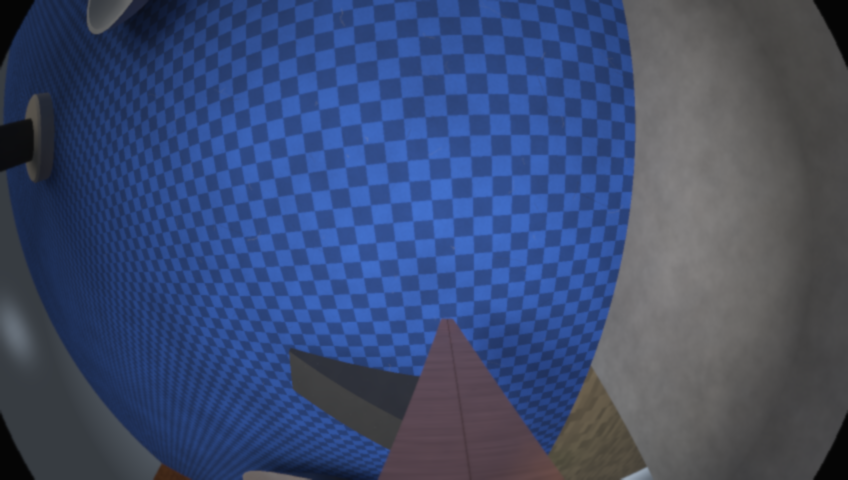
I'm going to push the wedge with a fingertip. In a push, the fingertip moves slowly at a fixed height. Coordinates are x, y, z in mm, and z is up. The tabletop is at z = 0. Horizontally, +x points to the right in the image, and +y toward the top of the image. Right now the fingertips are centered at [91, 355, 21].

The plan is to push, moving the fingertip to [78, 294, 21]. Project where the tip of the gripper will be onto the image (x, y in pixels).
[417, 412]

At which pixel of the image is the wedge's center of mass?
[368, 403]

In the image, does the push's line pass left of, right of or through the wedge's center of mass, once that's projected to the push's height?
Right of it

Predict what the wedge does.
It slides, and turns clockwise by about 15° (seen from above).
